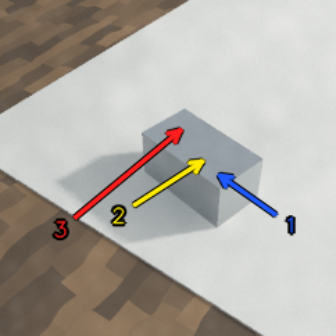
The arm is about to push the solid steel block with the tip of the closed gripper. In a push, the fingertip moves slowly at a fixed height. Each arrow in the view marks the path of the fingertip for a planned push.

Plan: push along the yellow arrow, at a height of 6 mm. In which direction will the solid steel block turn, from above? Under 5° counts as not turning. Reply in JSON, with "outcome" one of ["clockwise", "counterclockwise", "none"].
{"outcome": "clockwise"}
